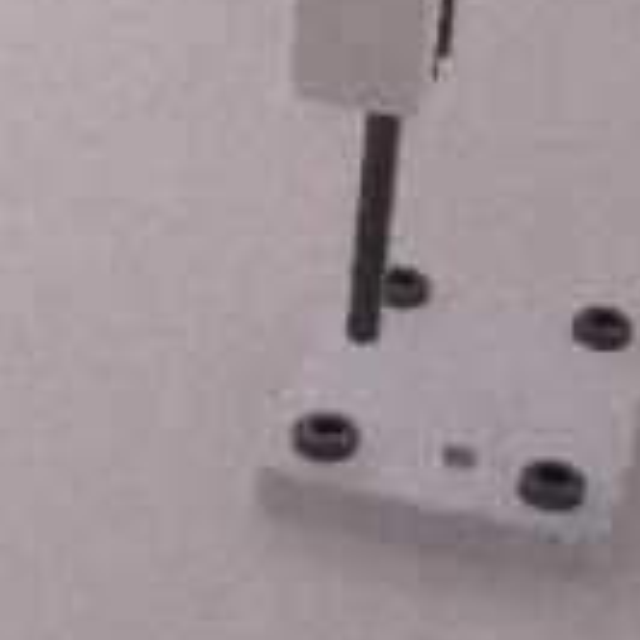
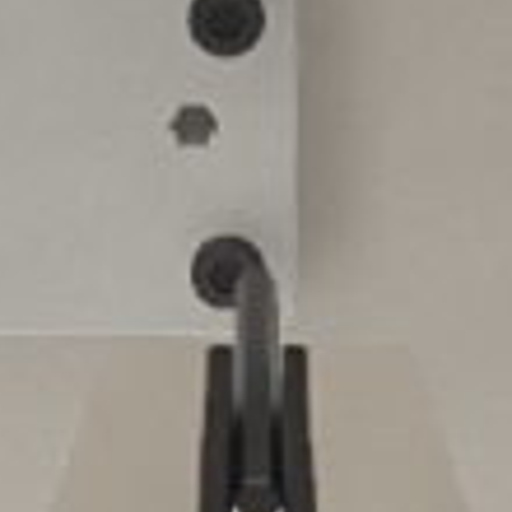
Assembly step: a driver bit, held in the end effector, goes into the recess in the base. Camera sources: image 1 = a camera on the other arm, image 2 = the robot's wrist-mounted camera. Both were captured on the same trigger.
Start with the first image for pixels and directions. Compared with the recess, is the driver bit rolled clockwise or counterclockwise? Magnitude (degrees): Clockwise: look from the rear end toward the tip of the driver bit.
Unclear from this view: probably between 11° clockwise and 18° counterclockwise. I'd look again from closer, or from another side.
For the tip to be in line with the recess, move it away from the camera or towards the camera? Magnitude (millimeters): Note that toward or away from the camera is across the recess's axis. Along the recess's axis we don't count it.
3 mm away
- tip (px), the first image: [363, 337]
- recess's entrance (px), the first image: [460, 456]
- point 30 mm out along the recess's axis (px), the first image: [500, 147]
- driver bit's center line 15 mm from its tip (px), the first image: [378, 176]
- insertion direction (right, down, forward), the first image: [-0.05, 0.86, 0.52]
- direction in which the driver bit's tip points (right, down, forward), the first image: [-0.05, 0.86, 0.52]
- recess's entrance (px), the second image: [195, 126]
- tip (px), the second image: [256, 284]
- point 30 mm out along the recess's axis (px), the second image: [183, 235]
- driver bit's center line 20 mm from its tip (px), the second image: [256, 378]
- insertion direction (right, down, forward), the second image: [-0.02, -0.38, 0.93]
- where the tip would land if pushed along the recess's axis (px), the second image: [256, 234]
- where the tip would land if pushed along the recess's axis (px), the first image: [350, 464]
